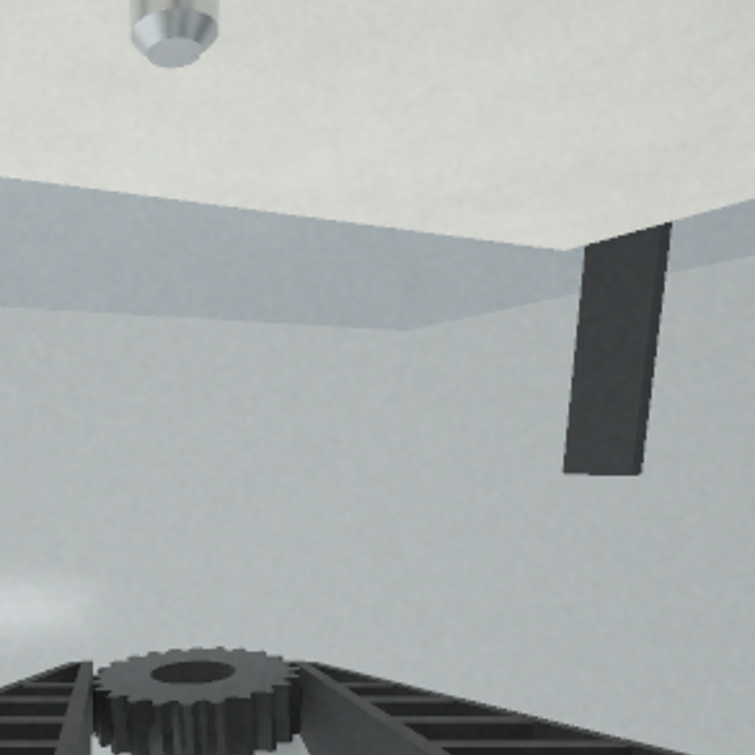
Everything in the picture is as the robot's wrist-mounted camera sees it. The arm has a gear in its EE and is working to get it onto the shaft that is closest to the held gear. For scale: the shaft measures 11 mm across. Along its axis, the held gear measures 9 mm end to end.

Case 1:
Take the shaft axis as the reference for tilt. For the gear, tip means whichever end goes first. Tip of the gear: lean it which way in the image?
Right
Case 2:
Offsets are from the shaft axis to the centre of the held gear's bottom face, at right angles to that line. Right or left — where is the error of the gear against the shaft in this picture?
Right
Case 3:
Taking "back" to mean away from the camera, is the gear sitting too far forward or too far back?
too far back
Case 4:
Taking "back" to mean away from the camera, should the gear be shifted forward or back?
forward
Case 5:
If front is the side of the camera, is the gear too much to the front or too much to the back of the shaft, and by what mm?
Too much to the back, 5.7 mm.
